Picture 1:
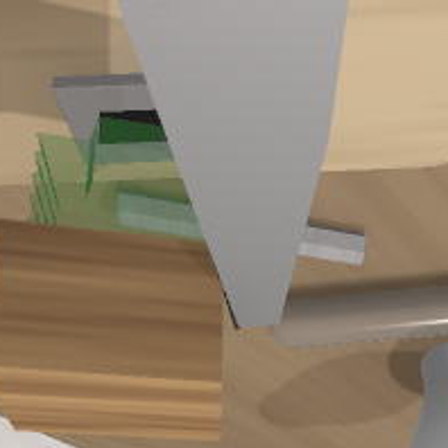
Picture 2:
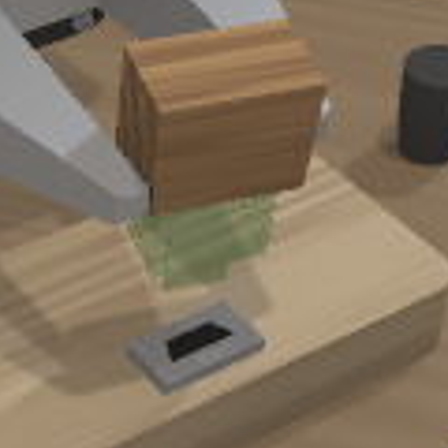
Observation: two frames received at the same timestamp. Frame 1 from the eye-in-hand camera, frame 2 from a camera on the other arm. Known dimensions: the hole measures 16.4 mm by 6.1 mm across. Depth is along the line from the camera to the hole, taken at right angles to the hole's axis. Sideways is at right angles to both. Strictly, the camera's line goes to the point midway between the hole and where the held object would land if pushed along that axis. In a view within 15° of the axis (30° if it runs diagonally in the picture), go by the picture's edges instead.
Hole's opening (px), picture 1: (136, 126)
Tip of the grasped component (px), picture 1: (131, 131)
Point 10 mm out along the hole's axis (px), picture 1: (130, 162)
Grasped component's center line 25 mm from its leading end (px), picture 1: (124, 249)
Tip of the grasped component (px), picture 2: (190, 278)
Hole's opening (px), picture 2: (195, 339)
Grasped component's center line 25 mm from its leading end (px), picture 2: (205, 187)
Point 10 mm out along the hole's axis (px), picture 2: (197, 303)
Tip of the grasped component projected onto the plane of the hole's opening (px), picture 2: (188, 318)
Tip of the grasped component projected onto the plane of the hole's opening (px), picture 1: (138, 92)
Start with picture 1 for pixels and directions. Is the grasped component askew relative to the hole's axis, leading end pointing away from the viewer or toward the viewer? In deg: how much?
Toward, 7 degrees
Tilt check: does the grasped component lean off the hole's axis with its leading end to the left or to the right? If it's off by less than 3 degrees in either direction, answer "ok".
Left
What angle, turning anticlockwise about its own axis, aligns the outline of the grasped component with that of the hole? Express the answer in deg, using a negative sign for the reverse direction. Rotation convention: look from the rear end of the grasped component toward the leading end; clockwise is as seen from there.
14
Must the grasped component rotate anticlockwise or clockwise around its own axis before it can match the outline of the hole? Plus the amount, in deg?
Anticlockwise, 14 degrees
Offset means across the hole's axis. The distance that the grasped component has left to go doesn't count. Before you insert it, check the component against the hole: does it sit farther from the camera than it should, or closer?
Closer
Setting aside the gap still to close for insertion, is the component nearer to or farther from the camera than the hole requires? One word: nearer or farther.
nearer
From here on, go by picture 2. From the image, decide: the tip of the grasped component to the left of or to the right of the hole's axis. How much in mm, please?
Left, 1.7 mm
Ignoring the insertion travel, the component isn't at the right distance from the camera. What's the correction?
Bring it closer to the camera.
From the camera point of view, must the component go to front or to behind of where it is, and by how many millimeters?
To front, 6.4 mm
